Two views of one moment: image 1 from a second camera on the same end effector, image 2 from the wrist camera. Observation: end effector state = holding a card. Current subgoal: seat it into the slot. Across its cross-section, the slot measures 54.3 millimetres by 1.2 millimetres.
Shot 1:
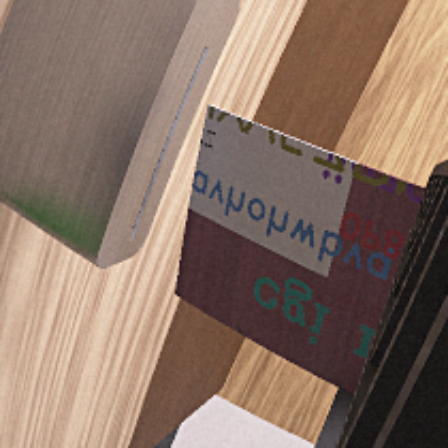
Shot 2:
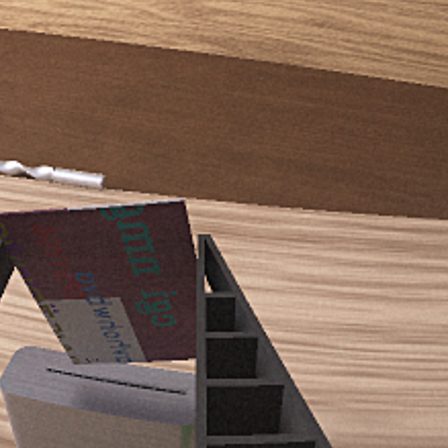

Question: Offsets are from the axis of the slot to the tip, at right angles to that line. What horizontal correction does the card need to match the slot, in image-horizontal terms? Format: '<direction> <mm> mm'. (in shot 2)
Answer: left 11.5 mm

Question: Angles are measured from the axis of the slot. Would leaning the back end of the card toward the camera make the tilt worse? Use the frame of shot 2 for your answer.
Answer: Yes

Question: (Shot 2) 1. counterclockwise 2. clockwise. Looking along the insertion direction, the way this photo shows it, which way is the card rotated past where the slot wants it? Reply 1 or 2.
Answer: 1

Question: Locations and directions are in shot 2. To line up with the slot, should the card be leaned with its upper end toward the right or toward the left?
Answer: Its upper end should be leaned toward the right.

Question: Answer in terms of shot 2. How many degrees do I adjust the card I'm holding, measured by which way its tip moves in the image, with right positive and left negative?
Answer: -11°

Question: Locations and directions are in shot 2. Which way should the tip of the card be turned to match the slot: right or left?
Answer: Left
